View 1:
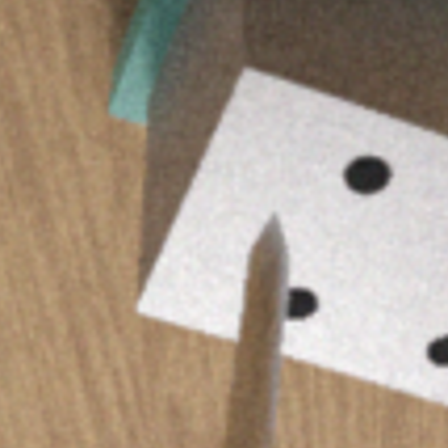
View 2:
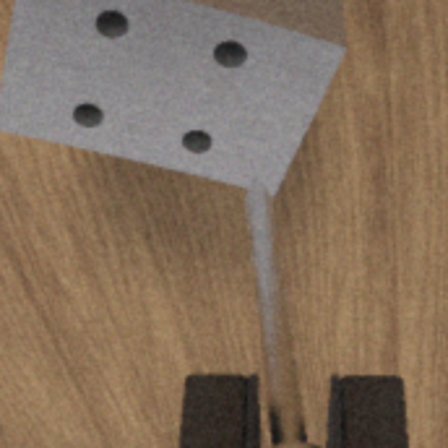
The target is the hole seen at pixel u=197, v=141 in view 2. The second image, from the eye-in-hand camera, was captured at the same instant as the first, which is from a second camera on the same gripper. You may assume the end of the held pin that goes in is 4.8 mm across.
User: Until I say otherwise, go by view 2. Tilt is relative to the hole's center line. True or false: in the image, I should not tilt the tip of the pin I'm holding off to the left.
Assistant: True
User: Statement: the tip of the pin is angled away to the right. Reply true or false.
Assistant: false
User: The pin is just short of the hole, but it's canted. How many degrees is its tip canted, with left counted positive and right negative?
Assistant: +5°
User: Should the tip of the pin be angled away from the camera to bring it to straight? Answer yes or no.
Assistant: no
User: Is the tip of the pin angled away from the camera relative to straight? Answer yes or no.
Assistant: yes
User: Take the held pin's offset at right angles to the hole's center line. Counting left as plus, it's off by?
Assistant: -11.1 mm
